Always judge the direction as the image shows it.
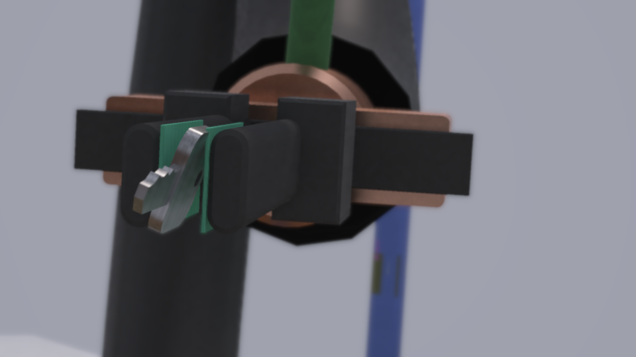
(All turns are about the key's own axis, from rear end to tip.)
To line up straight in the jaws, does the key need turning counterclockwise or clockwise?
Counterclockwise
